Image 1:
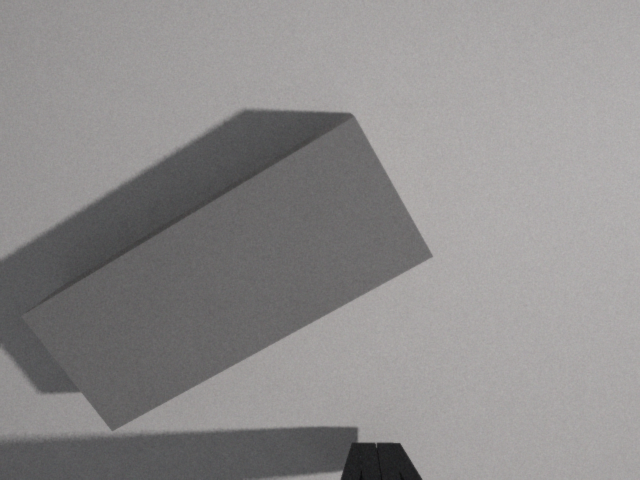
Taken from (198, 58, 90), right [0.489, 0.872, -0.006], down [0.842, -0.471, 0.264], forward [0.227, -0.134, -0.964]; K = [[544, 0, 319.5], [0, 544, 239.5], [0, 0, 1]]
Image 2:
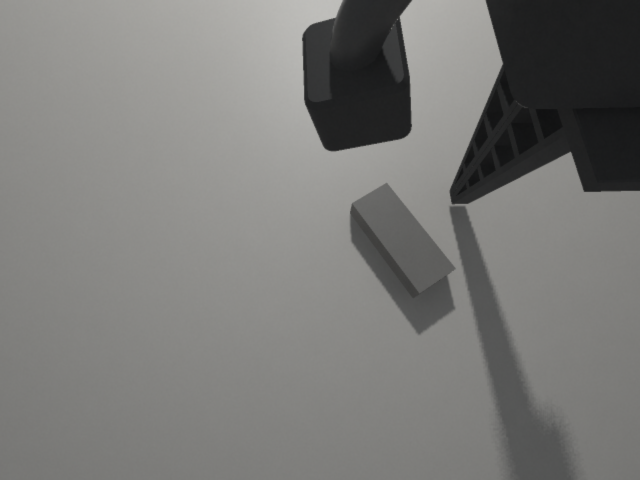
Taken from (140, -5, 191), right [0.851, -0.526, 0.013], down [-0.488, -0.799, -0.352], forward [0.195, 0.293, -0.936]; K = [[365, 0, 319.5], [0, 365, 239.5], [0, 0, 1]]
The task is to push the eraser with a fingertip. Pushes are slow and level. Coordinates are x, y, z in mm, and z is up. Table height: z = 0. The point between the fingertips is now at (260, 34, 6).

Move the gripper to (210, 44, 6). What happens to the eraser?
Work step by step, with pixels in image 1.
The push goes from (375, 465) to (285, 204).
In image 1, it goes mostly up.
The center of mass is at (230, 273).
The push's line passes right of the center of mass.
Pushing up, right of the center of mass, turns it counterclockwise.
Answer: It slides, and turns counterclockwise by about 40° (seen from above).
